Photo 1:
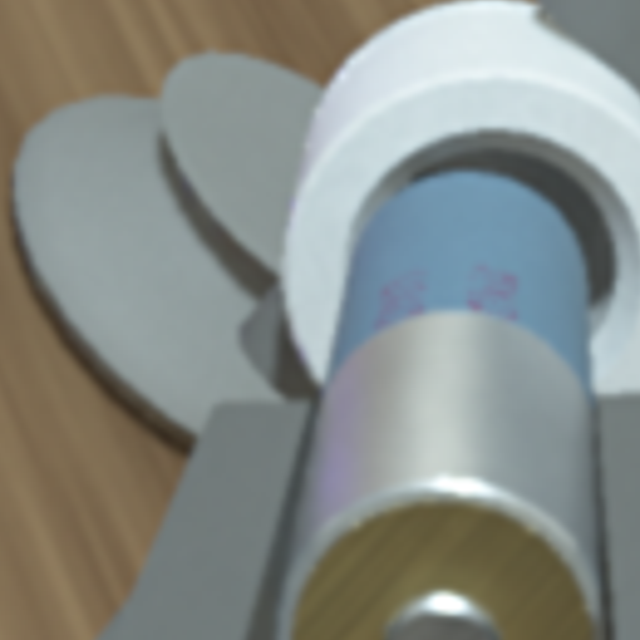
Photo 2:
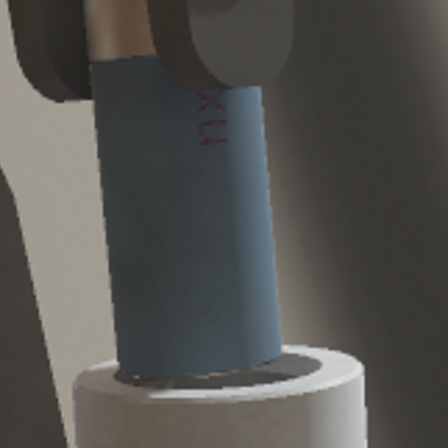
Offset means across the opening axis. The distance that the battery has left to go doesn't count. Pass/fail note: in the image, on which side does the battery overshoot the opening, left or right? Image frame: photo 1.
Left

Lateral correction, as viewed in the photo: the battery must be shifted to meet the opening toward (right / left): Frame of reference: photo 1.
Right

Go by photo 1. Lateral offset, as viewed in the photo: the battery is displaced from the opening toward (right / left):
Left

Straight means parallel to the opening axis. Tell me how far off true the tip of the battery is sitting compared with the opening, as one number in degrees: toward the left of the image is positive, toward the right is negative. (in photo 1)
-1.6°
